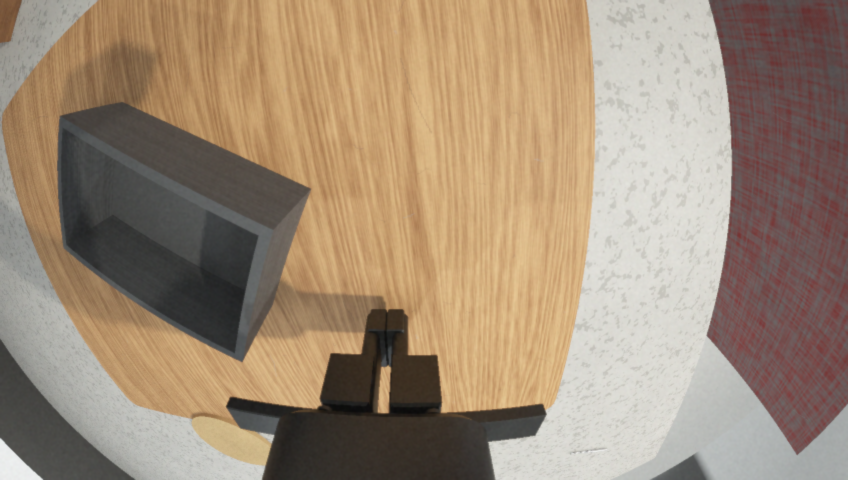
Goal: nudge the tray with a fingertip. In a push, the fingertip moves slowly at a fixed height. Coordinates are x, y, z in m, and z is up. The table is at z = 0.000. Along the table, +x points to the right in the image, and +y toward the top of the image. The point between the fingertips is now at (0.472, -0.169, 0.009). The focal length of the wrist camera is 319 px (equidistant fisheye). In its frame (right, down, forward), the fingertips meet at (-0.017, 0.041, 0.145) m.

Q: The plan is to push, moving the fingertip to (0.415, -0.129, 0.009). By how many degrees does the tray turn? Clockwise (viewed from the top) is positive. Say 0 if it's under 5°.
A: 0
